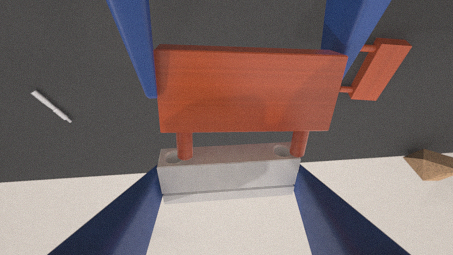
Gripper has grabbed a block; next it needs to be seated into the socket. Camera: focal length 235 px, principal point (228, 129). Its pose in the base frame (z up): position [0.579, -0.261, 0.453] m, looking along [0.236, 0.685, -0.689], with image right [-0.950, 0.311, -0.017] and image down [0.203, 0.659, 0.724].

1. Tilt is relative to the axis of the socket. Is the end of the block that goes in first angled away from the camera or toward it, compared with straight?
toward
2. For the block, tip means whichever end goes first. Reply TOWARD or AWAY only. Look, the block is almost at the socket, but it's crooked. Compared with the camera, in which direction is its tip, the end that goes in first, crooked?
TOWARD
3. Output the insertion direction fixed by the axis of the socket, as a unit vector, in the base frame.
[0.31, 0.92, 0.23]
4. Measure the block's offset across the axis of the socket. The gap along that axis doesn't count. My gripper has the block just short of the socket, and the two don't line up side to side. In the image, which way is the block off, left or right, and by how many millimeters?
Right, 5.7 mm
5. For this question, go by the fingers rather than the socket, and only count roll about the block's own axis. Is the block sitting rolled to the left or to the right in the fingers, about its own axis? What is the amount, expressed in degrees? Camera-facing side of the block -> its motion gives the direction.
9.3° left
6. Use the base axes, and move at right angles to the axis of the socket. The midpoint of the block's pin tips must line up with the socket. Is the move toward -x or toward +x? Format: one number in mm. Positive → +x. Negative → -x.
+5.5
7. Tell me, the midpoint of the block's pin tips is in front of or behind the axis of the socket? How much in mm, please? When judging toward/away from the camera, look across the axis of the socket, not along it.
3.0 mm in front
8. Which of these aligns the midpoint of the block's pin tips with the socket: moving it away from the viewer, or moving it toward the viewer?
Away
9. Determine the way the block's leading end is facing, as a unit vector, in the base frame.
[0.33, 0.88, 0.33]
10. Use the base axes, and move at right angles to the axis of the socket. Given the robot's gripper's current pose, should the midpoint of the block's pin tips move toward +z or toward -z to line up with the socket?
-z
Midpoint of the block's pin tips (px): (242, 155)
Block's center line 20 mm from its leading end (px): (246, 111)
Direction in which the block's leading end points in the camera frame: [-0.05, 0.89, 0.45]
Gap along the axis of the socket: 1.6 mm
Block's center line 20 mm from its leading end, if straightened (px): (244, 114)
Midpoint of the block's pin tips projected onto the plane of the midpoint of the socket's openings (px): (242, 158)
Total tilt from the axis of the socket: 6.7°
